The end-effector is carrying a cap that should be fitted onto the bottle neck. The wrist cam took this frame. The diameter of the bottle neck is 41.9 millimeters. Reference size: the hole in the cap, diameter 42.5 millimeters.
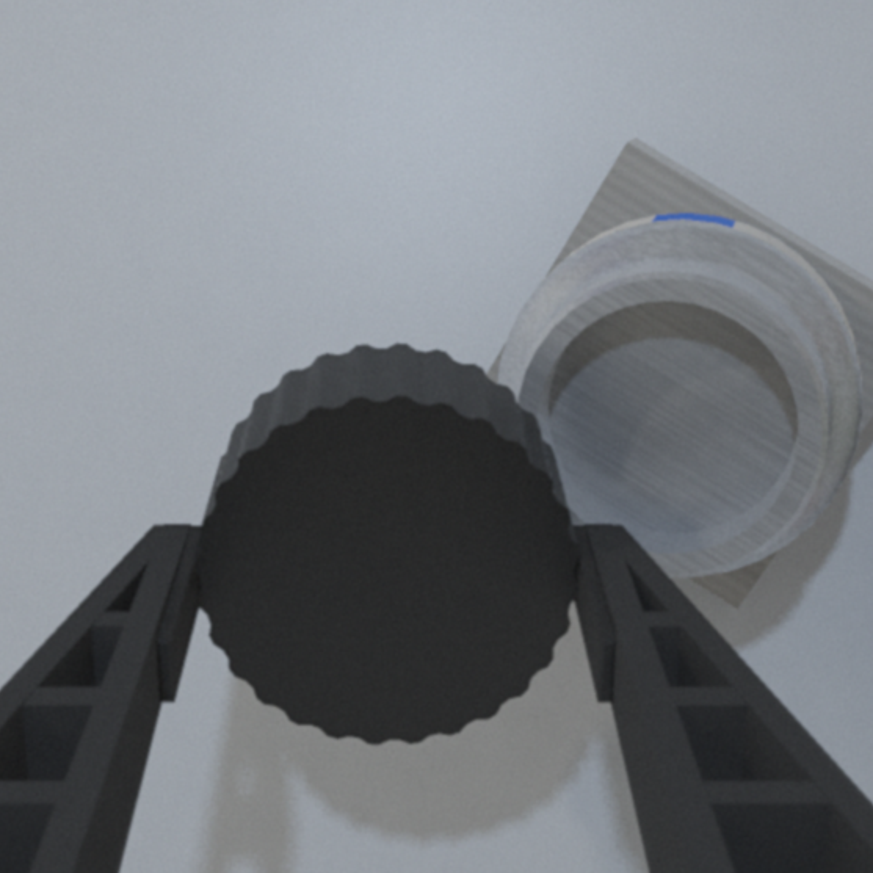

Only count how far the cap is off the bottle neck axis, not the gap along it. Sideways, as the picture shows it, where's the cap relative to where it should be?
Too far left

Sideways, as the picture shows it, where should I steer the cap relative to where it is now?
Further right

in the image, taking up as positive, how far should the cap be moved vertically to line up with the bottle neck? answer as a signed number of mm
+10.6 mm

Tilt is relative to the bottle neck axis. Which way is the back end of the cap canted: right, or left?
It's canted right.

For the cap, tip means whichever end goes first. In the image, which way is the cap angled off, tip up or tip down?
Tip up

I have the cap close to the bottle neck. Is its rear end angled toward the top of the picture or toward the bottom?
Bottom

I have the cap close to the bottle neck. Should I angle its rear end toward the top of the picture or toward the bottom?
Top
